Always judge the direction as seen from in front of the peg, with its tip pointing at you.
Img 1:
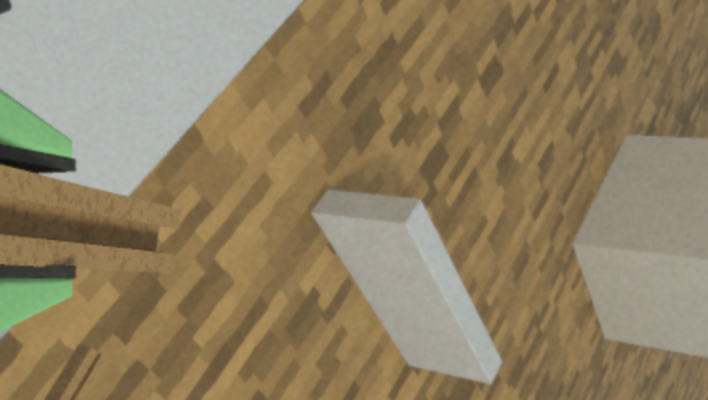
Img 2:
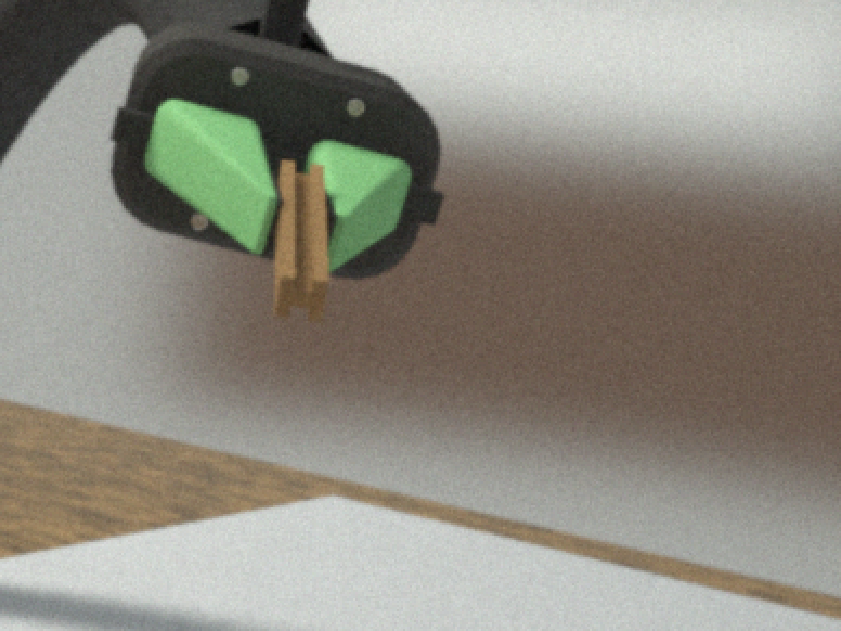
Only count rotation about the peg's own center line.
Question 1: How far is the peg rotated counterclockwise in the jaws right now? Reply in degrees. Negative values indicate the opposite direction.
9.1

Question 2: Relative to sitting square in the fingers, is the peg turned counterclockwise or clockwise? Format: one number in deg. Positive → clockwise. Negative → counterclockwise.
-9.1
